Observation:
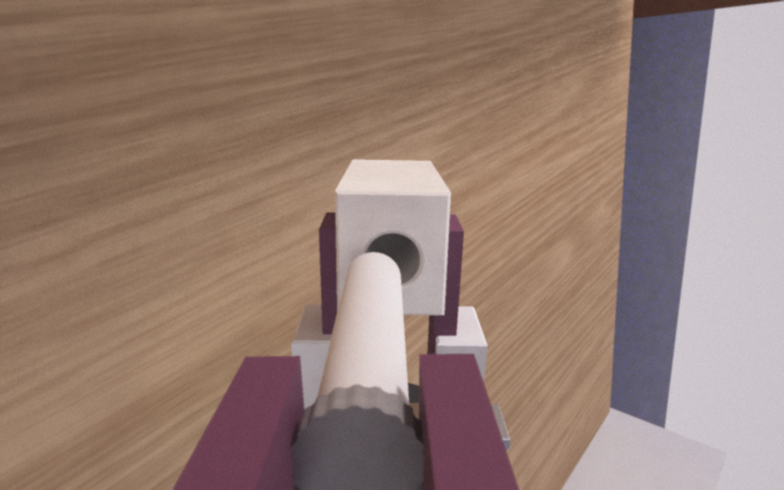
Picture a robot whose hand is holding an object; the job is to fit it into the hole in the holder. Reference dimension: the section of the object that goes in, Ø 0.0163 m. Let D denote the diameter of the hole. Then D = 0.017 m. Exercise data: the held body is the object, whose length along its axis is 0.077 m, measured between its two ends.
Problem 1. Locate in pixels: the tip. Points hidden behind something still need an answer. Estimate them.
[373, 277]

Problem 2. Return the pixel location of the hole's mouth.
[392, 261]

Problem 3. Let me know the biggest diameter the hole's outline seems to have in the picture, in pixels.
56 px

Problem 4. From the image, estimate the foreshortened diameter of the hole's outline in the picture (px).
52 px

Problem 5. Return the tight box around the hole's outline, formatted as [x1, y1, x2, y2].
[364, 234, 420, 286]

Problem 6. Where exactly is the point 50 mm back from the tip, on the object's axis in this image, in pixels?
[366, 365]

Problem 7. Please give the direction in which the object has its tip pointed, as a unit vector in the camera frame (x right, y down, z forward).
[-0.01, -0.29, 0.96]

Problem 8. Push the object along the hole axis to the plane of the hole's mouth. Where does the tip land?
[373, 273]

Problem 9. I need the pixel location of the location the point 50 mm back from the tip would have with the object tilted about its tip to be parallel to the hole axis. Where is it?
[366, 365]

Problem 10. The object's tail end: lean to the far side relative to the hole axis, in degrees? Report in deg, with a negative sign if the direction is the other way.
0

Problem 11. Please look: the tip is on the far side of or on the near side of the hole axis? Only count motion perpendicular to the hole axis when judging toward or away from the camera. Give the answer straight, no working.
Far side

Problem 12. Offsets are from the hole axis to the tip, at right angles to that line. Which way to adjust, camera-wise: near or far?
Near.
